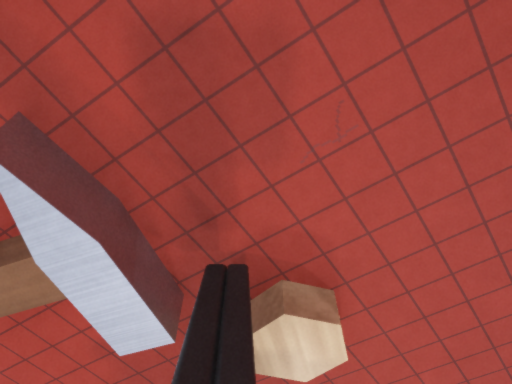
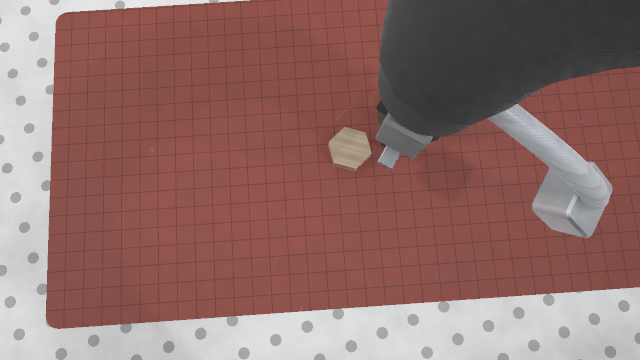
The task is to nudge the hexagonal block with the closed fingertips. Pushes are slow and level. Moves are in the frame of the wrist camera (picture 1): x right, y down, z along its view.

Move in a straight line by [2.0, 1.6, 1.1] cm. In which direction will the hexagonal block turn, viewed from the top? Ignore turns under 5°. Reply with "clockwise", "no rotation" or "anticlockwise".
clockwise
